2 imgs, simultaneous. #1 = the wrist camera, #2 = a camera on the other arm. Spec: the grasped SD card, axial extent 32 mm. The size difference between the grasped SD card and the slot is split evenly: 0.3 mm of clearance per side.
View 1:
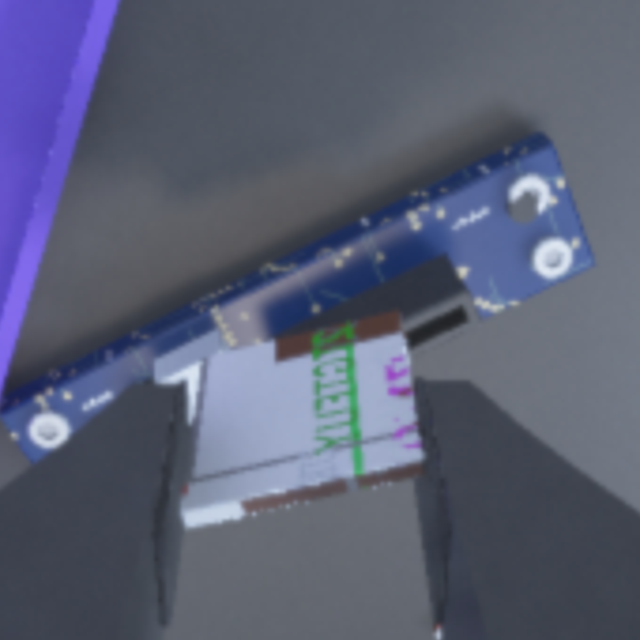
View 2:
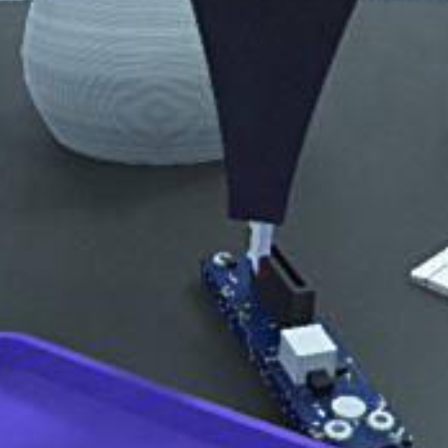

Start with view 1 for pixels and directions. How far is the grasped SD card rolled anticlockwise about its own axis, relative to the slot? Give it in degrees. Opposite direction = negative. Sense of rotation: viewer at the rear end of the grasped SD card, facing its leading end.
-10.0

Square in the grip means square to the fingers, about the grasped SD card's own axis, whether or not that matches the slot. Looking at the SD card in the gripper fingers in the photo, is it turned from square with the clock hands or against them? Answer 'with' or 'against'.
against

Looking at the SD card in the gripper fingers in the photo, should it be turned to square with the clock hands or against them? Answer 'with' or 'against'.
with

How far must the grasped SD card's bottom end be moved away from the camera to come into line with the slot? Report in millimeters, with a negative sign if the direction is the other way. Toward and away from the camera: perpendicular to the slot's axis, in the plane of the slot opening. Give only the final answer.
9.5

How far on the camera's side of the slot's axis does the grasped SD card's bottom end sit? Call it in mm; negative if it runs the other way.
9.5
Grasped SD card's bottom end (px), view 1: [301, 341]
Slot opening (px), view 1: [378, 354]
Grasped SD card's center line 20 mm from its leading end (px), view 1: [301, 429]
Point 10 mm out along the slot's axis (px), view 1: [392, 388]
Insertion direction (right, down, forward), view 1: [-0.11, -0.51, 0.85]
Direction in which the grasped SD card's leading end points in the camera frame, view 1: [0.00, -0.56, 0.83]
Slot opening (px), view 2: [282, 261]
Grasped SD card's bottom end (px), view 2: [252, 246]
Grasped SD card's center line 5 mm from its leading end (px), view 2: [254, 227]
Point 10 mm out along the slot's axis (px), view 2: [284, 222]
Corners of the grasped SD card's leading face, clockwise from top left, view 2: [239, 216], [248, 216], [266, 279], [256, 279]
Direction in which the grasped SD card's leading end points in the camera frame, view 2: [0.00, 0.80, 0.60]
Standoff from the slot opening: 9.2 mm
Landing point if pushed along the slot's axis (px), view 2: [250, 283]
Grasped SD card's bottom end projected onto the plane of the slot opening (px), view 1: [293, 311]
